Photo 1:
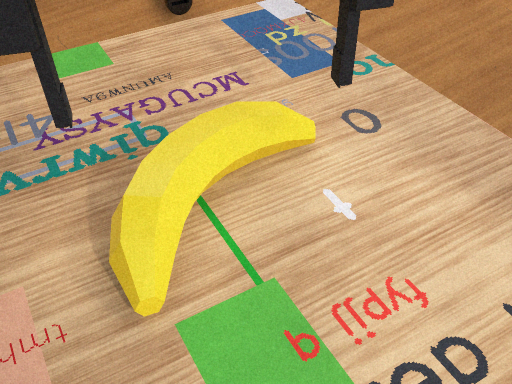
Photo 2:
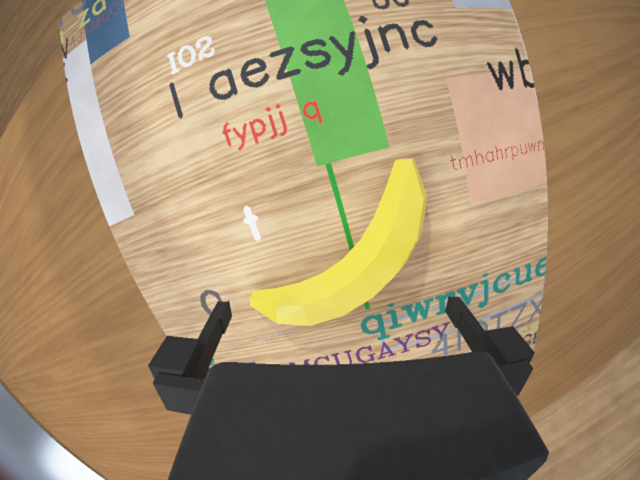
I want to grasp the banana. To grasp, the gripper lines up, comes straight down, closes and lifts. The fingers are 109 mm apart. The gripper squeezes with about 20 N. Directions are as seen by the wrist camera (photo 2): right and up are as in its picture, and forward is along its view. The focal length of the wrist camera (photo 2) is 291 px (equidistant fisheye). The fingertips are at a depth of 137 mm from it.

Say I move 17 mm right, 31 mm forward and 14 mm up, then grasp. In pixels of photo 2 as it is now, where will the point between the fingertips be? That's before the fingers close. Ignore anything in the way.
[367, 272]

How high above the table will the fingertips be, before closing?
9 mm

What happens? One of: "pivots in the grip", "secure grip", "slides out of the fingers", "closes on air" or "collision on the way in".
secure grip

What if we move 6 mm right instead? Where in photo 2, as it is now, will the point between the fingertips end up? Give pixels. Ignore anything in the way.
[353, 309]

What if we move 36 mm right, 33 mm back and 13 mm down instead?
[436, 354]

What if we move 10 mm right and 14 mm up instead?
[362, 281]

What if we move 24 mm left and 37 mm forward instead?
[297, 294]

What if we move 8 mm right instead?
[358, 308]

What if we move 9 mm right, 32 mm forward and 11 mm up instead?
[353, 277]

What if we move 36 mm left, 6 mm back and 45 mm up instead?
[265, 214]
